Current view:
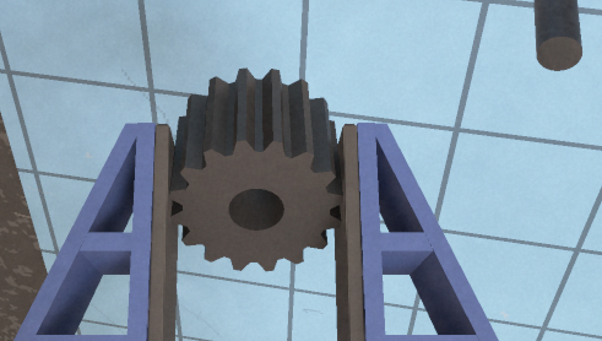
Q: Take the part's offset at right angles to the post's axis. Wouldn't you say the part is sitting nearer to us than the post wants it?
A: No

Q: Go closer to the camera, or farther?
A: Closer.

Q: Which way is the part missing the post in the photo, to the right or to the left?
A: It's missing it to the left.

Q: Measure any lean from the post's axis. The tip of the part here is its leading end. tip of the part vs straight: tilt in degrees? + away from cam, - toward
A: +8°

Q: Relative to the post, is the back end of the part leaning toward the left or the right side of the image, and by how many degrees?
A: Toward the right side, 11 degrees

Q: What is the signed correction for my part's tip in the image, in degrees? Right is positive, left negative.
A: 11°

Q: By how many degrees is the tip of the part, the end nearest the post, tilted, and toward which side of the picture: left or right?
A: 11° to the left
